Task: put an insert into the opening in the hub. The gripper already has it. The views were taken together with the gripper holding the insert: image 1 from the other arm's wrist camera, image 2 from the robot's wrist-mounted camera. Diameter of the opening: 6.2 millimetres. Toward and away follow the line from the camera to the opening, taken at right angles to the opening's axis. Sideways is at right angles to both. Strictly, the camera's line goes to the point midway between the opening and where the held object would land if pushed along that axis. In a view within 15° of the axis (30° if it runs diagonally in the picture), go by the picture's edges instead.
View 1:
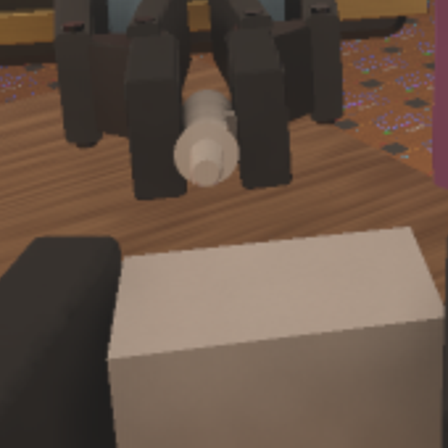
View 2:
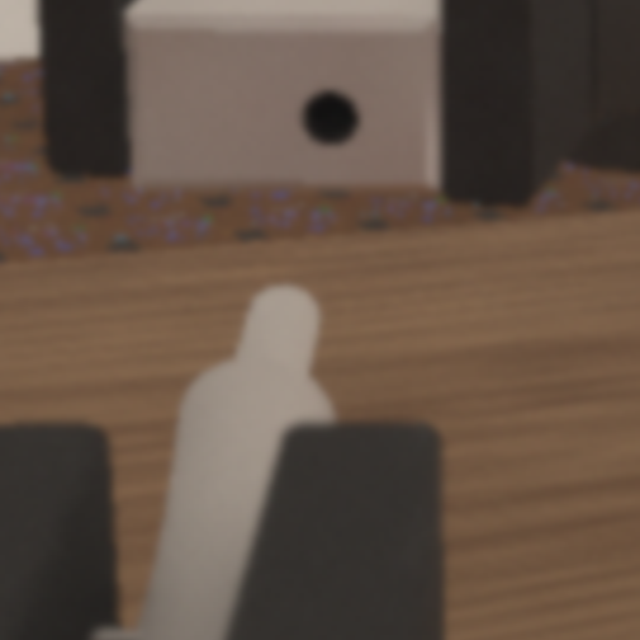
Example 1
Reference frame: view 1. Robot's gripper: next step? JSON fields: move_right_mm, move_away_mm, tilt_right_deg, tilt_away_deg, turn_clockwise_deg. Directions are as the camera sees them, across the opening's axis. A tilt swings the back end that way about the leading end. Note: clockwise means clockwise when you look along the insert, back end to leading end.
{"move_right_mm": 3.0, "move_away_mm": -0.9, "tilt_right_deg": 0, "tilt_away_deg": -9, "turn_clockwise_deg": 0}
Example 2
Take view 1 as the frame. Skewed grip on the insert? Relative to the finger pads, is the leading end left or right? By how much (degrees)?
1° left
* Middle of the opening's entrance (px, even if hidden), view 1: (232, 326)
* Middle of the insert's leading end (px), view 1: (206, 172)
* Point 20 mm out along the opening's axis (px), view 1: (229, 253)
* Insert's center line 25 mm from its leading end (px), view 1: (206, 145)
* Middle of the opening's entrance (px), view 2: (330, 118)
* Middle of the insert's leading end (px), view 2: (286, 308)
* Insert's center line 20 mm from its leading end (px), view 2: (250, 453)
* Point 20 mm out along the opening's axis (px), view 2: (304, 174)
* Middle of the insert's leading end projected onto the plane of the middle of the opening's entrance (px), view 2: (359, 125)
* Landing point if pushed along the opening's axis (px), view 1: (206, 335)
